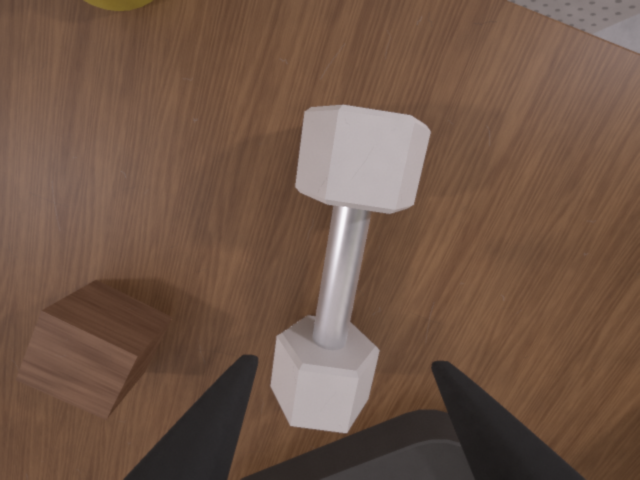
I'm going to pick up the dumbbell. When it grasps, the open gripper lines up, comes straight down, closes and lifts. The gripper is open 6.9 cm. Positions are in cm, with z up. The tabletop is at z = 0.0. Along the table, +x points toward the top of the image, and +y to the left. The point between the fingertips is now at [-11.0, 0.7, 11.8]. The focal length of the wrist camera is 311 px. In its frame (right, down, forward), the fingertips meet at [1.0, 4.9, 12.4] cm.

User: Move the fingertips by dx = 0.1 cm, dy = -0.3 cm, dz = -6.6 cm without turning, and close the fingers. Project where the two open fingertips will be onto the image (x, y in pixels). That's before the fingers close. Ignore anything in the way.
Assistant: [286, 287] and [401, 290]

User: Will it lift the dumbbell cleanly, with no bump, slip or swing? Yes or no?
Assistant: No
